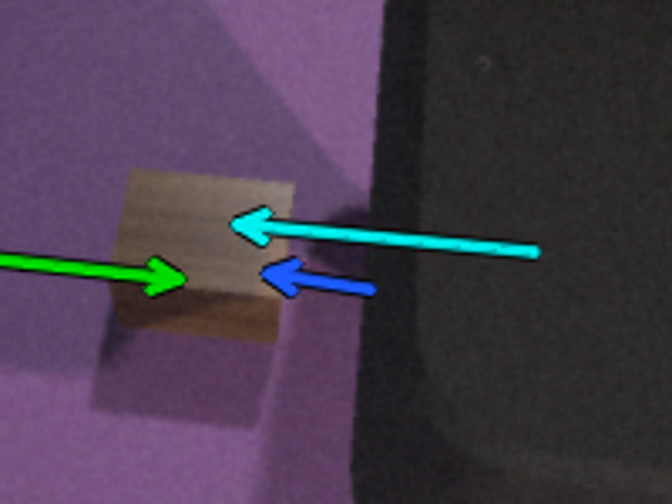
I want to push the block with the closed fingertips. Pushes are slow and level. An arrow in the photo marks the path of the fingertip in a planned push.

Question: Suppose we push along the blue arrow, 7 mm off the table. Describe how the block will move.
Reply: It slides along with almost no turn.
